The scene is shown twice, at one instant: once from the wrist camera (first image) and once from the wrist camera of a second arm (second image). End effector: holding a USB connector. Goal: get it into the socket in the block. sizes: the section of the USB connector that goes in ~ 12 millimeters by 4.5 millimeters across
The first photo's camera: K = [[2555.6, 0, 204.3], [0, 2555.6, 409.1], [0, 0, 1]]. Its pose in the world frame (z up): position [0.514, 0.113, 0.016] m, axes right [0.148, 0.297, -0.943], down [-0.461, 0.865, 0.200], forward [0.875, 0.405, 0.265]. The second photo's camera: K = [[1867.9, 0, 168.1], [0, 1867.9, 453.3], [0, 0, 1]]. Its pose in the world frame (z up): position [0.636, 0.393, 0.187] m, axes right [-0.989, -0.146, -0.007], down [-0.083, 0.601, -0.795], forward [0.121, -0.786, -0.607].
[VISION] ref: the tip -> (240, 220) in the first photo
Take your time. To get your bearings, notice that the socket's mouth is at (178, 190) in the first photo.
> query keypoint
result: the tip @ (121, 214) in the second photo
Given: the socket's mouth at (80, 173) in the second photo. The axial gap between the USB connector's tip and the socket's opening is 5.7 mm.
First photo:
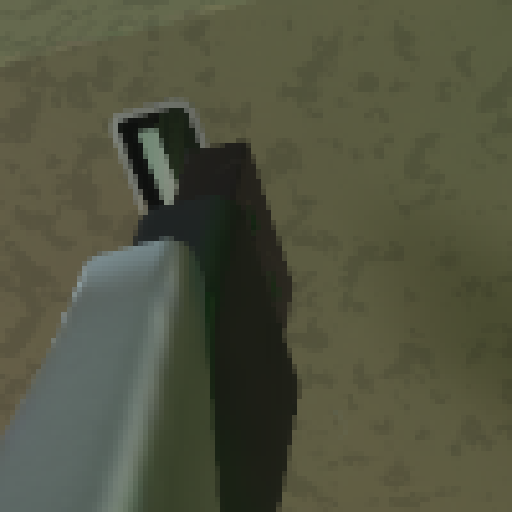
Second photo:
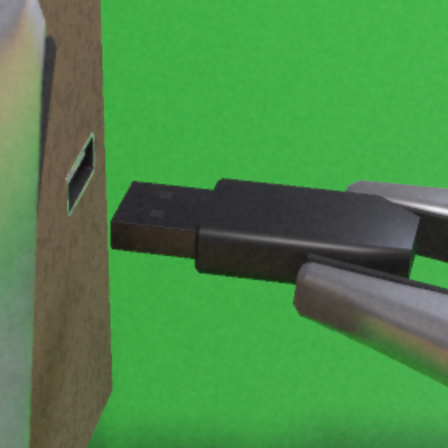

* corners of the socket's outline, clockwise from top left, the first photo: (114, 121), (184, 104), (239, 258), (171, 274)
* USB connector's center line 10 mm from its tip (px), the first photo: (224, 291)
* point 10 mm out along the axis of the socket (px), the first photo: (159, 258)
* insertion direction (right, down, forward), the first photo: [0.12, -0.53, 0.84]
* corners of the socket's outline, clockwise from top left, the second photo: (92, 134), (93, 168), (68, 214), (67, 179)
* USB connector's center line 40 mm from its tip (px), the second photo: (413, 248)
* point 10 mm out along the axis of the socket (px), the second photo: (152, 181)
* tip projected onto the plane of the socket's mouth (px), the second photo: (80, 209)
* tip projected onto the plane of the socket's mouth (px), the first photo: (249, 182)

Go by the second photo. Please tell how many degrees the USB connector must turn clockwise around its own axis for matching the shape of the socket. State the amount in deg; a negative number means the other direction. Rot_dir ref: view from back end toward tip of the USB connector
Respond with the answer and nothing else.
-2

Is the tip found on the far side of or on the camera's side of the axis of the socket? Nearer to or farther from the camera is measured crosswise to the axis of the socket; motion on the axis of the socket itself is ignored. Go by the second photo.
far side

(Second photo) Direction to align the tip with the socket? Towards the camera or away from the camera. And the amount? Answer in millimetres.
towards, 2.1 mm

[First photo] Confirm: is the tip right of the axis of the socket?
yes

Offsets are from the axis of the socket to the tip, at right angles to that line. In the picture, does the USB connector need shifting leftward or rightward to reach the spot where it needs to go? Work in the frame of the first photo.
It needs shifting leftward.
